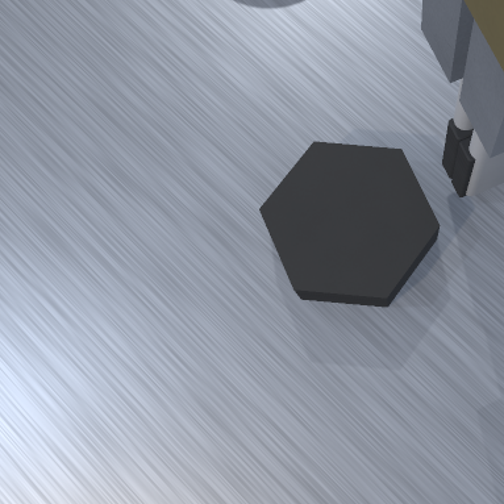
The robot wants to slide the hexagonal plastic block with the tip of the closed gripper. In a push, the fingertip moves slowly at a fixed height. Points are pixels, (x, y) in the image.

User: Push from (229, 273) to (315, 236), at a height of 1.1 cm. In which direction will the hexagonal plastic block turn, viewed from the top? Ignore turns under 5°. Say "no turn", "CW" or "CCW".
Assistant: no turn
